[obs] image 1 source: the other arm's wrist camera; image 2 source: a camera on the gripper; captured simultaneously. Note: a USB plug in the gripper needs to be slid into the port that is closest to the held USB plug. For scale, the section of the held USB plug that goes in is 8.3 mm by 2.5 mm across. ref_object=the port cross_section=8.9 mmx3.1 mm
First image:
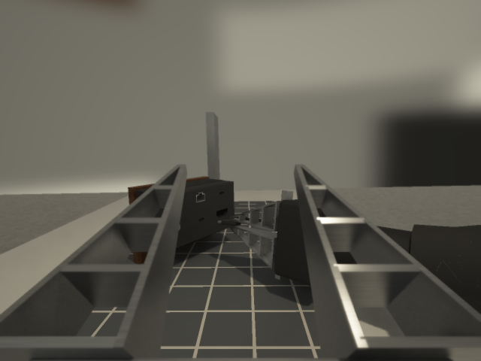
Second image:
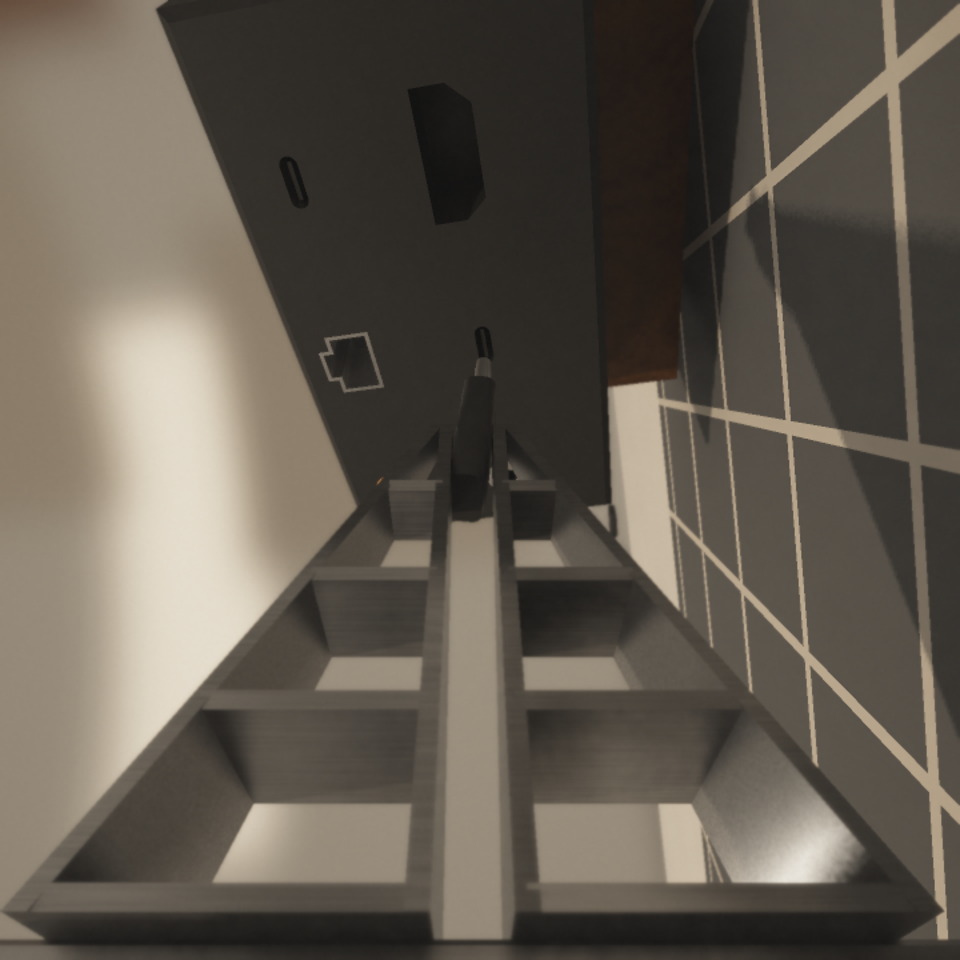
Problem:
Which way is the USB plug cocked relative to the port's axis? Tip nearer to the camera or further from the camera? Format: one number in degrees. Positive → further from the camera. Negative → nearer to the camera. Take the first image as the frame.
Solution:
3
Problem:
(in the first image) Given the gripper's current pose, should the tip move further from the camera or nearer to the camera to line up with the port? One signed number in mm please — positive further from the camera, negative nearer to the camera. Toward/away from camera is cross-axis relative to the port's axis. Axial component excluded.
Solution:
-8.5
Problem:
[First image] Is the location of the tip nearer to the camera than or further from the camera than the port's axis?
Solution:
further
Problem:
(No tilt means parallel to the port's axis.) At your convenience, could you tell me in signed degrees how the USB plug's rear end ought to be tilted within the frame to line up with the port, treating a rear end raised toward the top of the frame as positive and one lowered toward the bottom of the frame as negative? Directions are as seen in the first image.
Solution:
-5°
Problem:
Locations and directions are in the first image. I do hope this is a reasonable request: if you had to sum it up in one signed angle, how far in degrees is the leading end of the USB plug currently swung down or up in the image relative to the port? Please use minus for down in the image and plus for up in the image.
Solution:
-5°
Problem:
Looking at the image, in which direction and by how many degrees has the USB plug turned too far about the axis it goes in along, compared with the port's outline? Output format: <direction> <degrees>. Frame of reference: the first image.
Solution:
clockwise 9
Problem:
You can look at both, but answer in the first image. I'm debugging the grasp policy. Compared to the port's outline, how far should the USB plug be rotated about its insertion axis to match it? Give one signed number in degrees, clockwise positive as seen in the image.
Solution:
-9°
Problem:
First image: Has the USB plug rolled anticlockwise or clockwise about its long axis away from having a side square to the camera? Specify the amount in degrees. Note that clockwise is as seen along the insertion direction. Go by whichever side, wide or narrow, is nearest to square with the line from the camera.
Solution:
Can't tell exactly from this view: probably between 26 deg clockwise and 23 deg anticlockwise. A closer look or another angle would help.
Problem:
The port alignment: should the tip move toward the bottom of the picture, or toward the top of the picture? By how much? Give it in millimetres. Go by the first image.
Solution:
2.5 mm down
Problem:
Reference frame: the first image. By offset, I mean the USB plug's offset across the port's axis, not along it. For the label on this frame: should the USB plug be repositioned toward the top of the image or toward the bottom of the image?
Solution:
Bottom
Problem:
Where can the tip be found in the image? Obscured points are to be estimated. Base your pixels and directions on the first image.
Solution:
x=219, y=221
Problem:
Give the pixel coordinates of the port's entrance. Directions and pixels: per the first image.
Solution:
x=201, y=219
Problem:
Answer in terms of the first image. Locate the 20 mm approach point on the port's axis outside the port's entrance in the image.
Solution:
x=213, y=222
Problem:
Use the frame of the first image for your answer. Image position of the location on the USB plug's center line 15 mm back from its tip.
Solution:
x=229, y=222
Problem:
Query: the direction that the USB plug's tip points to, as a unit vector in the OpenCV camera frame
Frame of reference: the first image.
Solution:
[-0.78, 0.03, 0.63]
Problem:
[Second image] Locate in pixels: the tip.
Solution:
x=483, y=376
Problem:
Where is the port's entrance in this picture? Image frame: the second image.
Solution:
x=484, y=345
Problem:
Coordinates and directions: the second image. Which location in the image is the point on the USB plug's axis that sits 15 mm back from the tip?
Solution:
x=475, y=435
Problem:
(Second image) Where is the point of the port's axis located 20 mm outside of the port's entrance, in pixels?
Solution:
x=485, y=407
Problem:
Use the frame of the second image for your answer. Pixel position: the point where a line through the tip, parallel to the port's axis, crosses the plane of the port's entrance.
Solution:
x=482, y=307
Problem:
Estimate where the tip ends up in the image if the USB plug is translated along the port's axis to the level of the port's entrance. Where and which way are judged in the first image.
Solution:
x=206, y=218
